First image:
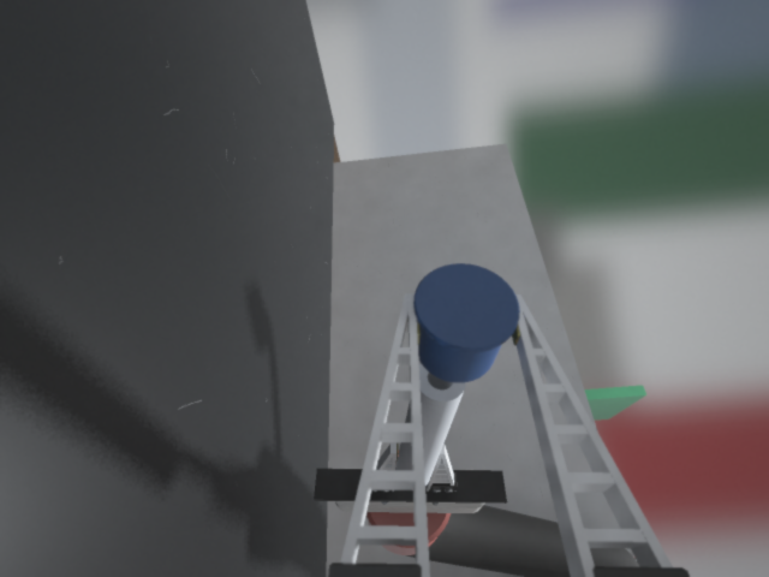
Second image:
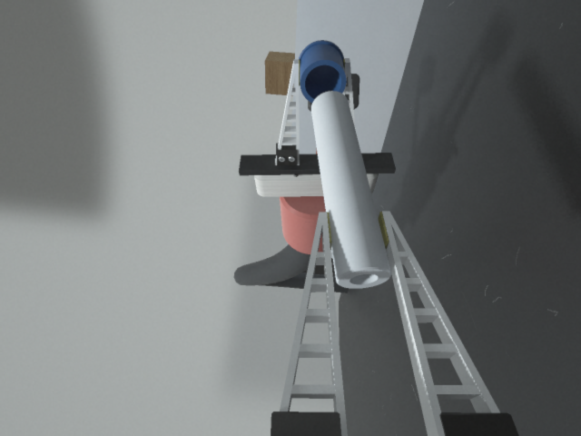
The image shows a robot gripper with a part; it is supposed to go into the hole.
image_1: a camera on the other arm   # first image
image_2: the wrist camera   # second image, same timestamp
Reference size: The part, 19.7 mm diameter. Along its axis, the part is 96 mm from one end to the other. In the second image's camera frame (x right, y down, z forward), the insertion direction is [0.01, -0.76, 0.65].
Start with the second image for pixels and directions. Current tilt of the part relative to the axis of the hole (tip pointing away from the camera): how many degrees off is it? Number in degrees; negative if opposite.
-9

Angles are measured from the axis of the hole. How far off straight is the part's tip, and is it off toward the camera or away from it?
9°, toward the camera

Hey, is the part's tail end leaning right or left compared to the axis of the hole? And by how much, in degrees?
2° right

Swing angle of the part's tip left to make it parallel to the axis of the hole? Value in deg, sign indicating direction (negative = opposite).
-2

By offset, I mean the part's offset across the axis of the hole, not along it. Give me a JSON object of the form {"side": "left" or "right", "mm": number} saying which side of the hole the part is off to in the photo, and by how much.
{"side": "right", "mm": 1.9}

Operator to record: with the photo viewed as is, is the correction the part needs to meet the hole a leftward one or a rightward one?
Leftward
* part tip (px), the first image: (440, 378)
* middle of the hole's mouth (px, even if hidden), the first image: (454, 344)
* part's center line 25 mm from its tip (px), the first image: (431, 409)
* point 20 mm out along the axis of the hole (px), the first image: (447, 370)
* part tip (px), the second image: (329, 107)
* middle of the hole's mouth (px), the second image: (323, 83)
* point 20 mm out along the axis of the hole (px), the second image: (325, 101)
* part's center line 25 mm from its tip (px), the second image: (336, 140)
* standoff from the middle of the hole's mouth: 27.0 mm
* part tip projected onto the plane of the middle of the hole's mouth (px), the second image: (326, 83)
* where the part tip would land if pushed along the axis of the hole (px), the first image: (449, 344)
